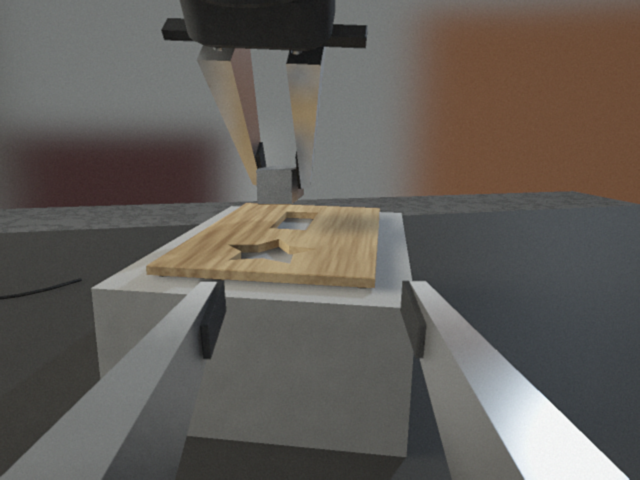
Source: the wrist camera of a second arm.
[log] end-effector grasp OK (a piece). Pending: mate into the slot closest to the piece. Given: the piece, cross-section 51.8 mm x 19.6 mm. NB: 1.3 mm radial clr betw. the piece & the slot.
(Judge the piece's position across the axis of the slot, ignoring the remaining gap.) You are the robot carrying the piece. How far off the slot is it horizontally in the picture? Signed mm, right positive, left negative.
-8.0 mm
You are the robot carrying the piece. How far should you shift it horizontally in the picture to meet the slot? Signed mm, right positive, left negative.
+8.0 mm
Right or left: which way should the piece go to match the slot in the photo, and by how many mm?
Right, 8.0 mm
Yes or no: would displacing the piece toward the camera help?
No
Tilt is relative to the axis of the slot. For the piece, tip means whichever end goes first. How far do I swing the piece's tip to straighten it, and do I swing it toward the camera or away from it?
4°, away from the camera
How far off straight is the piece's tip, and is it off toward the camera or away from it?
4°, toward the camera
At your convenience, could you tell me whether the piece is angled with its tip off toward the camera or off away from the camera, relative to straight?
Toward
